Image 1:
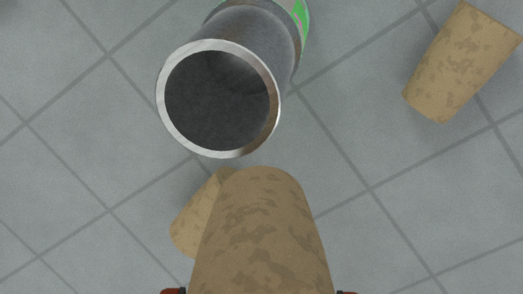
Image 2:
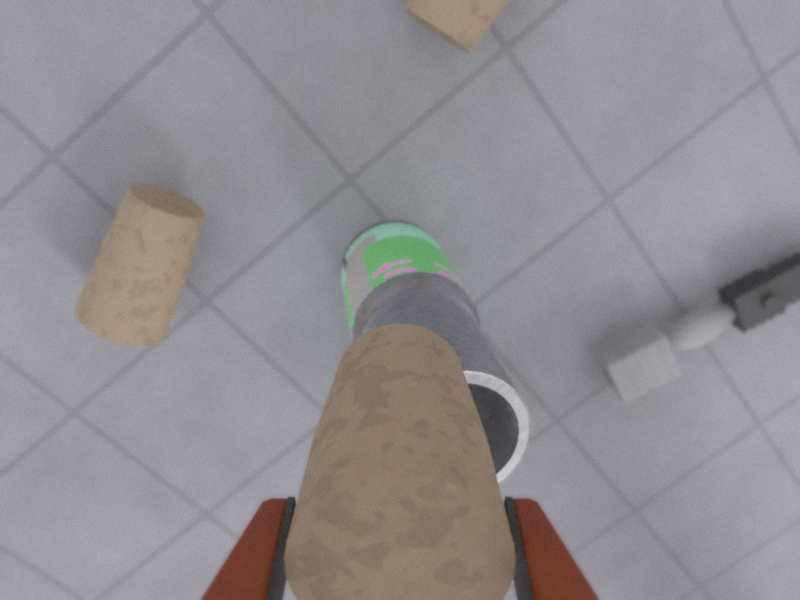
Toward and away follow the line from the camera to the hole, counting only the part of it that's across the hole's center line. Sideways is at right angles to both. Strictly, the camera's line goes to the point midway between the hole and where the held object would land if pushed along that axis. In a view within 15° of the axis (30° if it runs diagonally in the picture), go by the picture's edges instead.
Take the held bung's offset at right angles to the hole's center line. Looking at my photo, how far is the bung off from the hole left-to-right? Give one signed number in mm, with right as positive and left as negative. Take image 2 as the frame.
-6 mm
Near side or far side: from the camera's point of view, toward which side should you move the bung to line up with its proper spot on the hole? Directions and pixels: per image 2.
Far side
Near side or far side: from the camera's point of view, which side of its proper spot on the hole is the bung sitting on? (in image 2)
Near side
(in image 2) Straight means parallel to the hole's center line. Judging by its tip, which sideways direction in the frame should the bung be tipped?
Left
